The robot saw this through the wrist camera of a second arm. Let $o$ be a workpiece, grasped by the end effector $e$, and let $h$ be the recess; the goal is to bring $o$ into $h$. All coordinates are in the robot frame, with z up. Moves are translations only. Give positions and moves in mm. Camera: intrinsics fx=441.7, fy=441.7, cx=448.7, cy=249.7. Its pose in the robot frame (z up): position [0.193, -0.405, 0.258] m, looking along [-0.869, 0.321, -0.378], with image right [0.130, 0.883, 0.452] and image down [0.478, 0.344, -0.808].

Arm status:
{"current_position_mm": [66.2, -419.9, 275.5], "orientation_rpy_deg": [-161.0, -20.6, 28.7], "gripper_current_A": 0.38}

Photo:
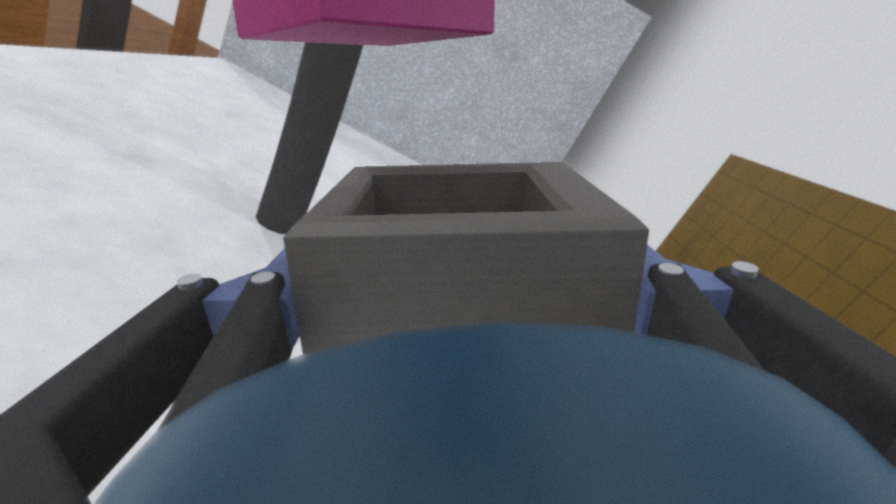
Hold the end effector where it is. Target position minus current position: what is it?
[0.0, 0.0, 0.0]
